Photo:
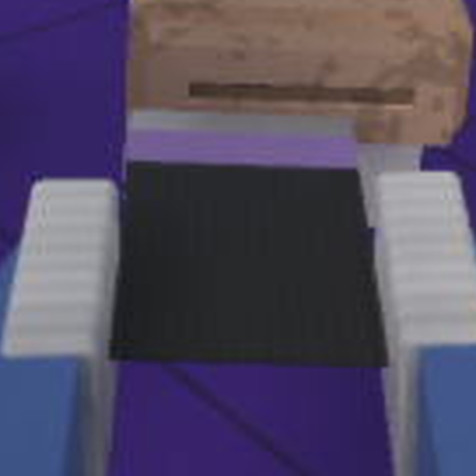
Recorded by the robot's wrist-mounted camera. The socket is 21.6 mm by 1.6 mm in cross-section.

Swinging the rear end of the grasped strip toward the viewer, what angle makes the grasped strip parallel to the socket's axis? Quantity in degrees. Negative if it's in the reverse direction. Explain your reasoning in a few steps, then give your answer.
If it were straight, the grasped strip would be seen about 29° from end-on
It's seen about 26° from end-on
Its rear end leans 29 - 26 = 3° toward the viewer, so its tip points away from the viewer
Final answer: -3
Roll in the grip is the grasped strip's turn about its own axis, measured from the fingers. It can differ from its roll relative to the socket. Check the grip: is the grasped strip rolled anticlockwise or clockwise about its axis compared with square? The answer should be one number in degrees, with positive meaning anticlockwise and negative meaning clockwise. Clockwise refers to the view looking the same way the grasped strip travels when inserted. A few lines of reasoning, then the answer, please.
Across its tip, its midline runs from (135, 112) to (347, 120)
Square in the fingers, that would run from (135, 119) to (347, 113)
So it's rolled about 4° clockwise
Final answer: -4
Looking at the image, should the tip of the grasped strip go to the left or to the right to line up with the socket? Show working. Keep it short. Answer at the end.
Tip at (241, 116), socket at (301, 96)
Gap along the axis ≈ 4.7 mm
Pushed straight in, it lands at (240, 92)
Its miss has a component of 60.3 px to the left
Scale that way ≈ 10.38 px/mm
Offset = 60.3 / 10.38 = 5.8 mm
Final answer: Right
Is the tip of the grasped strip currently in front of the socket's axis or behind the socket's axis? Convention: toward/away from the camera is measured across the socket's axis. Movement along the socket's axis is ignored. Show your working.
Tip at (241, 116), socket at (301, 96)
Gap along the axis ≈ 4.7 mm
Pushed straight in, it lands at (240, 92)
Its miss has a component of 8.3 px toward the viewer
Scale that way ≈ 9.18 px/mm
Offset = 8.3 / 9.18 = 0.9 mm
Final answer: In front
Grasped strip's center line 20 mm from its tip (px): (245, 223)
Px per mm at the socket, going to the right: 10.4
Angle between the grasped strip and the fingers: 3°
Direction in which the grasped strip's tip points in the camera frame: [-0.06, -0.29, 0.95]
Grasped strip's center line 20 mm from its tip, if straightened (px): (245, 235)
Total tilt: 3°
